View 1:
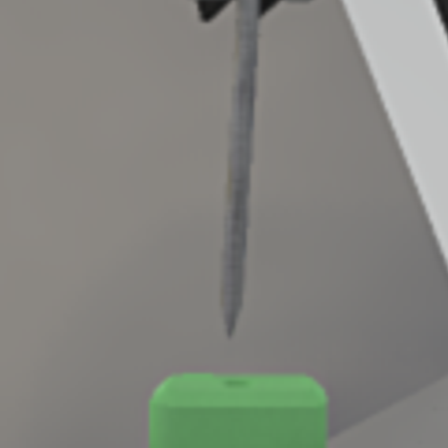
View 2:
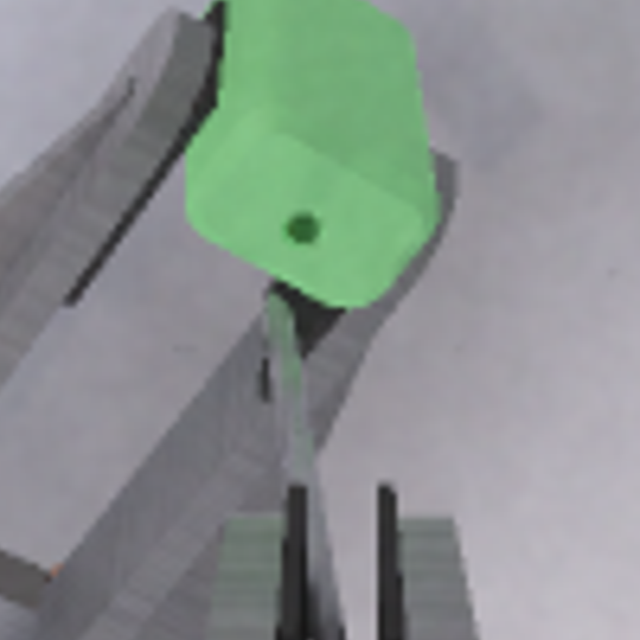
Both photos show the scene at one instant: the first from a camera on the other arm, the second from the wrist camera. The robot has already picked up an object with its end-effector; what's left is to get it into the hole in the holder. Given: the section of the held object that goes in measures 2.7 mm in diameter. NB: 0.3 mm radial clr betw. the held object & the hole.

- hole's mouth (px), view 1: [238, 383]
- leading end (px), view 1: [229, 337]
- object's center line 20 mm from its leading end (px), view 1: [239, 168]
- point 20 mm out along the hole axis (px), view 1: [239, 219]
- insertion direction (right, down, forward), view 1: [0.00, 1.00, 0.09]
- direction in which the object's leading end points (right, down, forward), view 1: [-0.06, 1.00, 0.05]
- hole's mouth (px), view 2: [304, 231]
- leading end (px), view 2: [273, 292]
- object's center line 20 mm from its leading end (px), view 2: [293, 424]
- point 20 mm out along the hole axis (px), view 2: [310, 356]
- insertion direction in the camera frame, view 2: [-0.04, -0.55, 0.83]
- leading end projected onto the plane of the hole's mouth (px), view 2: [272, 256]
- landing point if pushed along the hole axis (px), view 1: [229, 388]

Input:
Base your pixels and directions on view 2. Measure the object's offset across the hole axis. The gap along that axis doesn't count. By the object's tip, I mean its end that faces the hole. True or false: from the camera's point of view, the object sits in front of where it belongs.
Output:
False

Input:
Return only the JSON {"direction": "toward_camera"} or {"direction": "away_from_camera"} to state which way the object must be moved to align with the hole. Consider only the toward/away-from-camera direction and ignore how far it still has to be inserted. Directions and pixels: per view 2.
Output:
{"direction": "toward_camera"}

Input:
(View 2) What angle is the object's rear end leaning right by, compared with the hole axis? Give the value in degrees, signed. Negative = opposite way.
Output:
4

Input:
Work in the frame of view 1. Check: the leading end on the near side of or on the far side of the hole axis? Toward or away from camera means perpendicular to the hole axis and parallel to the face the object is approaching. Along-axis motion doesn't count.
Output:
near side

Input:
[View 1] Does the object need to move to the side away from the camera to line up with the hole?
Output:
Yes
